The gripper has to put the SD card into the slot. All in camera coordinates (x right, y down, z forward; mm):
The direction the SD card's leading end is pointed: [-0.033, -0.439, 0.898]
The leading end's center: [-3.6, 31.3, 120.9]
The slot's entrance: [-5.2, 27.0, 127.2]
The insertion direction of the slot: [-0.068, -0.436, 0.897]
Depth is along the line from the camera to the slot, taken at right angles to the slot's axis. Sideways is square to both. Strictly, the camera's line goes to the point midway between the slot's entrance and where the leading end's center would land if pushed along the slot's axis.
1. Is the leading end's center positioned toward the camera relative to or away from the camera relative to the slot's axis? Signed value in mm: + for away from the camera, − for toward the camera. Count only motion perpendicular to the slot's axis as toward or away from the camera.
1
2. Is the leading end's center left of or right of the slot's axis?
Right
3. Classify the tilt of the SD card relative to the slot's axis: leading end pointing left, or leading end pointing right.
Right
